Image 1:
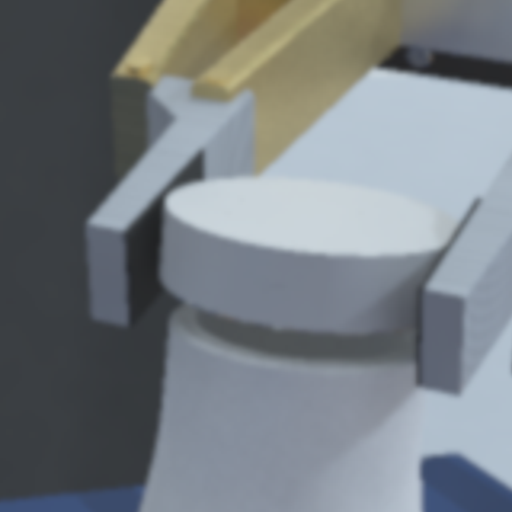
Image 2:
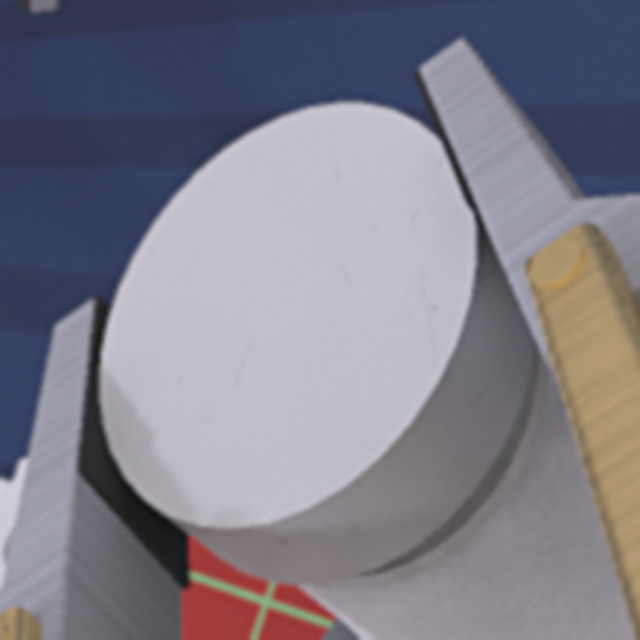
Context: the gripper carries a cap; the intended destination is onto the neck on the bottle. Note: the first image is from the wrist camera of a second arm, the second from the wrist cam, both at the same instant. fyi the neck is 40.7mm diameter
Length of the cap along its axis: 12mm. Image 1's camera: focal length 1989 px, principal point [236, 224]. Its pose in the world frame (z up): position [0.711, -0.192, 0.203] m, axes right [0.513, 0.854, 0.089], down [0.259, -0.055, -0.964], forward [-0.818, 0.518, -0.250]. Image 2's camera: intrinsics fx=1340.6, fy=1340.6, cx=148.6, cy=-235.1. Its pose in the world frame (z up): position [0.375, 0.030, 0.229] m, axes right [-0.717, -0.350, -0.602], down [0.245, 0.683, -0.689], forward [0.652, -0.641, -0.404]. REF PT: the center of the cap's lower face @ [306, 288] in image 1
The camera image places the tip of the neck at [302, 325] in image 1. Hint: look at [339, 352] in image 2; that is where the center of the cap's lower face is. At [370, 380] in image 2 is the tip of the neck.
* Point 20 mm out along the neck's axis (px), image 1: [314, 200]
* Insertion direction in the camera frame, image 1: [-0.09, 0.96, 0.25]
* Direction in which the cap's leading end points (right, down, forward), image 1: [-0.09, 0.96, 0.25]
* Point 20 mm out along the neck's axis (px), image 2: [264, 280]
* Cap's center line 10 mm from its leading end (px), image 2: [285, 302]
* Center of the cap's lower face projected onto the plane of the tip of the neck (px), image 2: [370, 381]
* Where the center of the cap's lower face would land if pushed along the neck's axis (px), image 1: [302, 325]

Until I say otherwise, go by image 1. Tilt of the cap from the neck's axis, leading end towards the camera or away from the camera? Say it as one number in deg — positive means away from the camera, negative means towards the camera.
0

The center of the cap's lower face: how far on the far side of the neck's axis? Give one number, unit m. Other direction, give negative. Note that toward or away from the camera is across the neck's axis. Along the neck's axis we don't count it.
0.0000
